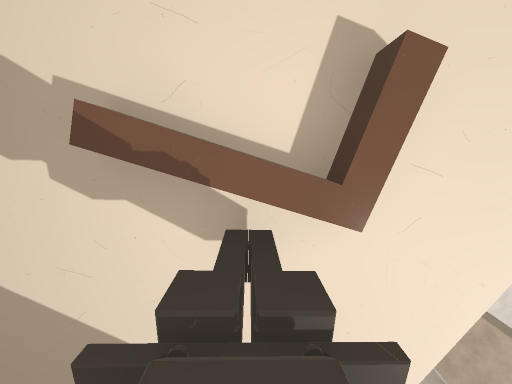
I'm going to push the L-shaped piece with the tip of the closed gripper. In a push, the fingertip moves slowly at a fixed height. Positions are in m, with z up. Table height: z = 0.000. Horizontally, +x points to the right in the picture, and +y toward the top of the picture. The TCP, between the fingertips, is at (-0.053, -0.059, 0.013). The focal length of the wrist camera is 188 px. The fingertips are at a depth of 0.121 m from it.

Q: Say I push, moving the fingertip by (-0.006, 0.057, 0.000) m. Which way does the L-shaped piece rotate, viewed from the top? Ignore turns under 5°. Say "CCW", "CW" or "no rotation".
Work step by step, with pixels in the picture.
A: The push goes from (248, 246) to (237, 157).
In the picture, it goes mostly up.
The center of mass is at (279, 155).
The push's line passes left of the center of mass.
Pushing up, left of the center of mass, turns it clockwise.
Answer: CW
